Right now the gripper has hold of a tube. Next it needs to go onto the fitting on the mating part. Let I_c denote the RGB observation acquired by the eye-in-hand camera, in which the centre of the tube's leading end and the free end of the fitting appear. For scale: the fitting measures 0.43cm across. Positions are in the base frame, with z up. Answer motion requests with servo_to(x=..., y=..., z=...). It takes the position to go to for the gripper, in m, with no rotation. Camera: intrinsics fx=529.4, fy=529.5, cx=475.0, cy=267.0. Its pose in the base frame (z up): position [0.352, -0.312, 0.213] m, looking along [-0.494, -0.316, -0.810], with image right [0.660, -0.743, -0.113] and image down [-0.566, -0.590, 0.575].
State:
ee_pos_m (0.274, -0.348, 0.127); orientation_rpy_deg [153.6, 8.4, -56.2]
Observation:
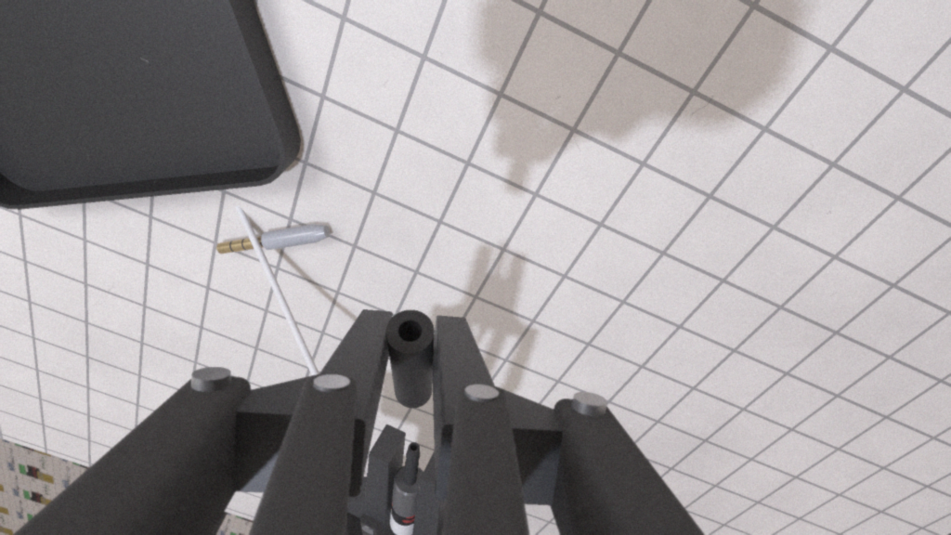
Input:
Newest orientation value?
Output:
[153.6, 8.4, -56.2]
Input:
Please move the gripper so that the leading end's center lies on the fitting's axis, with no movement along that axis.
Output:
servo_to(x=0.275, y=-0.350, z=0.127)
